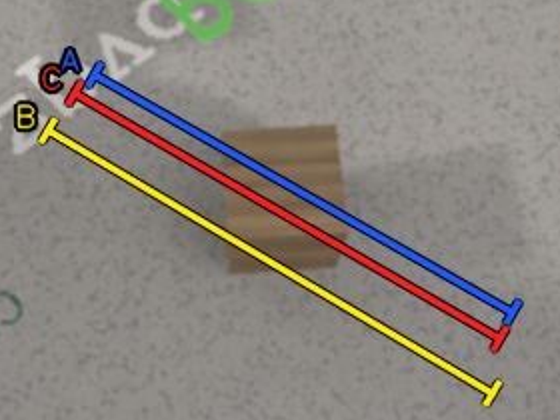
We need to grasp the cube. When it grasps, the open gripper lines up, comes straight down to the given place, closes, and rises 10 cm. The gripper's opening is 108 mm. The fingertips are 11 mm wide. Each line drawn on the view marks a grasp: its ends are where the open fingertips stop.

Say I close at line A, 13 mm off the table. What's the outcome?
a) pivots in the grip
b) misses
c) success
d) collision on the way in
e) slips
c
